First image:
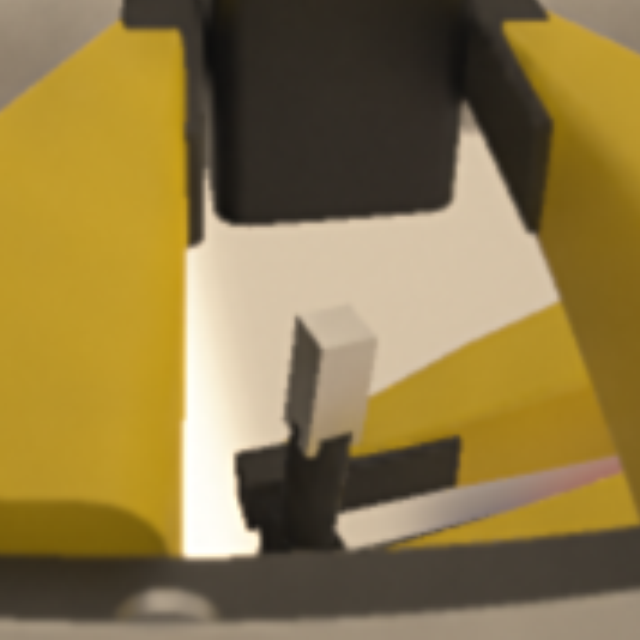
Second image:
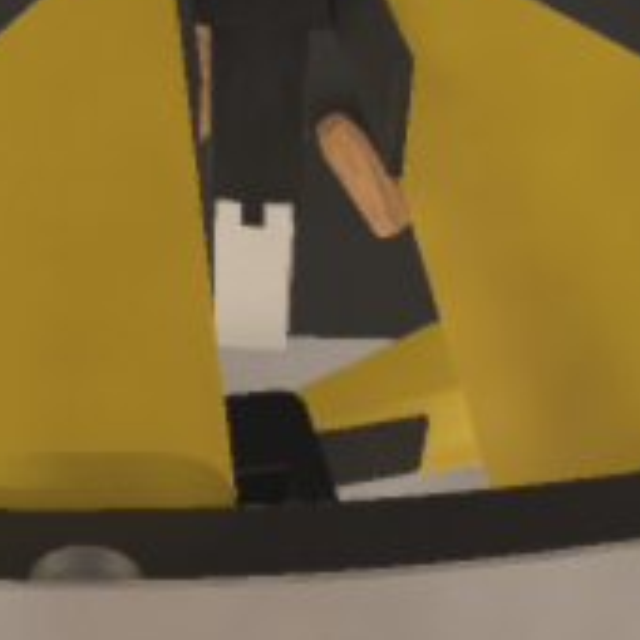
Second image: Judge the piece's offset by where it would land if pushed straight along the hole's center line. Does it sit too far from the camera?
Yes.

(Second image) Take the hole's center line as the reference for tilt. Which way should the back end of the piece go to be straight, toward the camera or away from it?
Toward the camera, by 4.0°.

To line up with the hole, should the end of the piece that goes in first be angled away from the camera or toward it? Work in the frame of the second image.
away

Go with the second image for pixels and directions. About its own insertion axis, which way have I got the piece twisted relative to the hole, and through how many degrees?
Clockwise, through 16.0 degrees.

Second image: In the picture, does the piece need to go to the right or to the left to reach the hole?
It needs to go to the right.

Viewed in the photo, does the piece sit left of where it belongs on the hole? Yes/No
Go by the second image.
Yes

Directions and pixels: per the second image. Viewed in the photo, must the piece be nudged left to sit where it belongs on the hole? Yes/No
No

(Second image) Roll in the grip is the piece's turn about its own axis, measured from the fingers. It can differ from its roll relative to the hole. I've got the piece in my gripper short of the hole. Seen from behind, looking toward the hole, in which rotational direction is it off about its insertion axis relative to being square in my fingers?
Clockwise

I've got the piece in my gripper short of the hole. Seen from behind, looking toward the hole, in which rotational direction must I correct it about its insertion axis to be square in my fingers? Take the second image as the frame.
Counter-clockwise
